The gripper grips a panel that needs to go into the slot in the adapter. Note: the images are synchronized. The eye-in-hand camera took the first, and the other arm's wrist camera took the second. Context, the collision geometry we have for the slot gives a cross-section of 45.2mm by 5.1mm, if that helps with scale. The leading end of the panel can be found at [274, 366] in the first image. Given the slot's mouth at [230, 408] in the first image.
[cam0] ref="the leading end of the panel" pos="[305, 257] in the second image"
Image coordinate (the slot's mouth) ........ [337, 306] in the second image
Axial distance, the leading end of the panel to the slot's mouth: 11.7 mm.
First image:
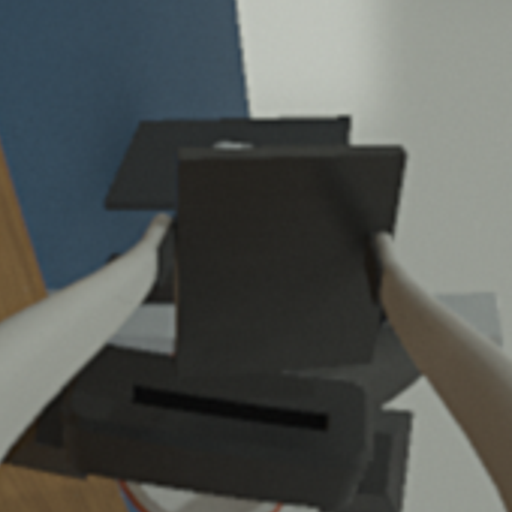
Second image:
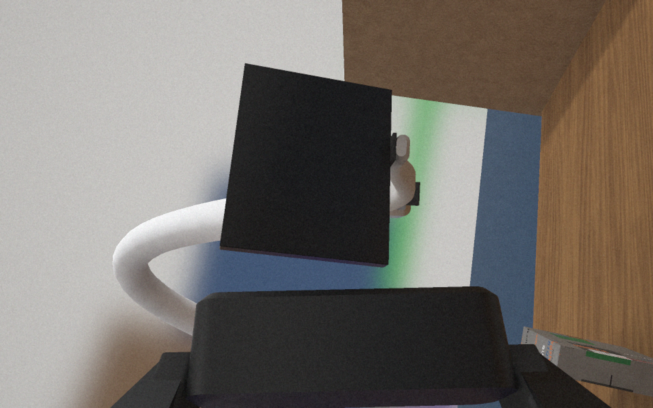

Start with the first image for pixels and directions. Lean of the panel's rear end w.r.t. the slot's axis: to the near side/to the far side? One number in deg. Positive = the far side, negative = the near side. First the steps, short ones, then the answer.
Leading end at [274, 366]
50 mm back along its center line: [293, 168]
If it were straight, that would be at [314, 200]
The difference has a component of 30.6 px to the far side
At about 3.43 px/mm, that's 30.6 / 3.43 = 8.9 mm
Its rear end leans asin(8.9 / 50) = 10° that way, so its leading end points to the near side
Final answer: 10

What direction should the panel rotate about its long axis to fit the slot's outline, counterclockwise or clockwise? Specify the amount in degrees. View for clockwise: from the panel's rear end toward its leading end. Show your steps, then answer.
Across its leading end, its midline runs from [174, 372] to [369, 358]
Matched to the slot, that would run from [175, 356] to [372, 373]
So it's rolled about 13° counterclockwise
Final answer: clockwise, 13°

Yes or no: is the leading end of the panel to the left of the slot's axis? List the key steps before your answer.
Leading end at [274, 366], slot at [230, 408]
Gap along the axis ≈ 11.7 mm
Pushed straight in, it lands at [266, 395]
Its miss has a component of 32.8 px right
Scale that way ≈ 4.36 px/mm
Offset = 32.8 / 4.36 = 7.5 mm
Final answer: no

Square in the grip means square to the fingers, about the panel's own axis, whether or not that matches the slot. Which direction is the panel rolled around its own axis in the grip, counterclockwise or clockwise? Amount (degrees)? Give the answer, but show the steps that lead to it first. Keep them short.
Across its leading end, its midline runs from [174, 372] to [369, 358]
Square in the fingers, that would run from [175, 356] to [372, 373]
So it's rolled about 13° counterclockwise
Final answer: counterclockwise, 13°

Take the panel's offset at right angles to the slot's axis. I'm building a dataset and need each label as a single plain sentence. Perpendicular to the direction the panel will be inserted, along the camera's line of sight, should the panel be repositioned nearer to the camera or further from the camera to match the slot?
It should be repositioned nearer to the camera.

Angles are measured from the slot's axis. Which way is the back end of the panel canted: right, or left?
It's canted left.
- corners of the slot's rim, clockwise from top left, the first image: [134, 384], [328, 412], [327, 431], [130, 402]
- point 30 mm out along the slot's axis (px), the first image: [246, 326]
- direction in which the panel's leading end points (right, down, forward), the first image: [-0.08, 0.90, 0.43]
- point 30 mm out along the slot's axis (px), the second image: [334, 205]
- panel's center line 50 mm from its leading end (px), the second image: [318, 91]
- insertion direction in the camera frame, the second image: [0.02, 0.87, -0.50]
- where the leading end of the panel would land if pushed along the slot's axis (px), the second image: [305, 300]

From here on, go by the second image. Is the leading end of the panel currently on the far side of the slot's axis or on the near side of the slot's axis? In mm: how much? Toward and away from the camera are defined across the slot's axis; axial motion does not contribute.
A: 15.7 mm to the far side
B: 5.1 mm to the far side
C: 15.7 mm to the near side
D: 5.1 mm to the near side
D

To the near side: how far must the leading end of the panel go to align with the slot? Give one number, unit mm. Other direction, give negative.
-5.1
